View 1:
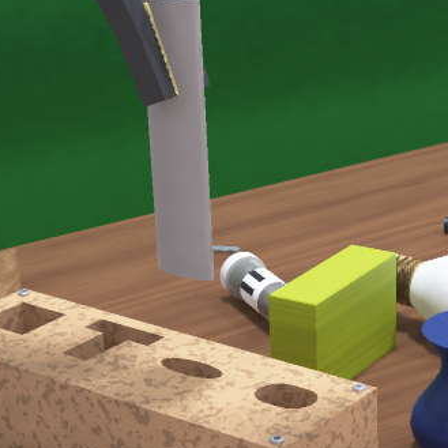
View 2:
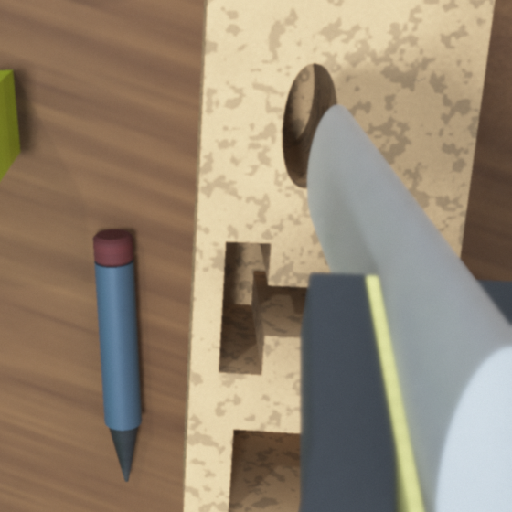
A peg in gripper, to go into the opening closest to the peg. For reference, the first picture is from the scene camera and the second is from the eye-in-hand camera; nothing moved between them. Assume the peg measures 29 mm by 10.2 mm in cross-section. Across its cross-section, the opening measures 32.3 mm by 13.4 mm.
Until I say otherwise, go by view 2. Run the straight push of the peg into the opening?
Yes. It's lined up and straight, so guide it straight in.
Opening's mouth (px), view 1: (191, 367)
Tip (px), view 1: (186, 272)
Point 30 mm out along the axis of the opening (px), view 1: (187, 302)
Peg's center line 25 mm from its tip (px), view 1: (182, 215)
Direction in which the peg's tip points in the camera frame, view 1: [0.01, 0.91, 0.41]
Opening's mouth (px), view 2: (309, 127)
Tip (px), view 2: (332, 172)
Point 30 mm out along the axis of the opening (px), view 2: (325, 156)
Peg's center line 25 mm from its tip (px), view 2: (351, 208)
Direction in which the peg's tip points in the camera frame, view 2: [0.13, -0.30, 0.94]
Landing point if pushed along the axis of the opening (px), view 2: (308, 127)
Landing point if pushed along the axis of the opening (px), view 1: (191, 367)
